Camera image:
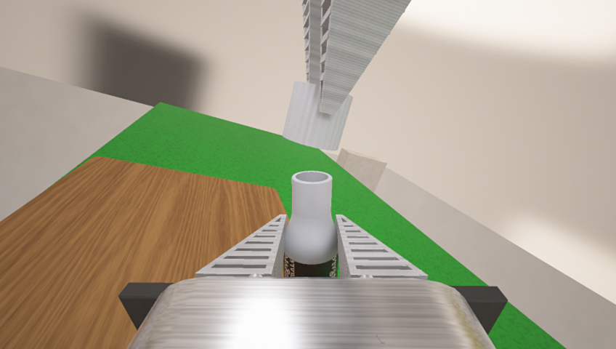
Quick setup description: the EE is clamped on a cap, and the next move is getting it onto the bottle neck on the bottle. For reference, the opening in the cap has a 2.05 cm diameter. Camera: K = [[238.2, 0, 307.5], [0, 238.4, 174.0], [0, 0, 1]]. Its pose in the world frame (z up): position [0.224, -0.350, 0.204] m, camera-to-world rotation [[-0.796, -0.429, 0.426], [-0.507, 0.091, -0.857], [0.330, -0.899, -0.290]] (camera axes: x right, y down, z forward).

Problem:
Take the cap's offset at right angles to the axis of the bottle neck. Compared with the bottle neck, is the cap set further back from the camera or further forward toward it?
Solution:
Further forward
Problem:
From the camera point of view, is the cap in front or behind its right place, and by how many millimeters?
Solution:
In front, 7.6 mm
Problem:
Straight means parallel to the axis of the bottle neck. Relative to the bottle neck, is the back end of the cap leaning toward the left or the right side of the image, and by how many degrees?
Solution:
Toward the right side, 14 degrees
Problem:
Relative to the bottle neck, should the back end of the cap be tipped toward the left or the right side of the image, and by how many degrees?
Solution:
Toward the left side, 14 degrees
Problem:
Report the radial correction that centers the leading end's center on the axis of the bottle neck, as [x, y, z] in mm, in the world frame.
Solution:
[3.2, -7.0, 0.3]
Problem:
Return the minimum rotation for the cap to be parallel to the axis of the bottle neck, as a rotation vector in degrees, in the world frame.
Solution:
[-9, 11, 1]
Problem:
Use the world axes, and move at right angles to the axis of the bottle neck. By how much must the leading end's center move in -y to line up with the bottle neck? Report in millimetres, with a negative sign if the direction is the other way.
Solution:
7.0
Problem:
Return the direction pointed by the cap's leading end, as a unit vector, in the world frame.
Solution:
[-0.09, -0.01, -1.00]
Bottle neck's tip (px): x=311, y=176
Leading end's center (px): x=310, y=142
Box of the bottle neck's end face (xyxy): [291, 170, 332, 183]
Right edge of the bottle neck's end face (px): x=332, y=176
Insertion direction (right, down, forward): [-0.01, 0.95, 0.30]
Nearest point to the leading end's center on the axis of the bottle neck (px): x=312, y=139
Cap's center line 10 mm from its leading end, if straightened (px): x=310, y=118
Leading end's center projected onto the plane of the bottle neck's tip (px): x=309, y=181
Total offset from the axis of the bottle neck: 7.7 mm
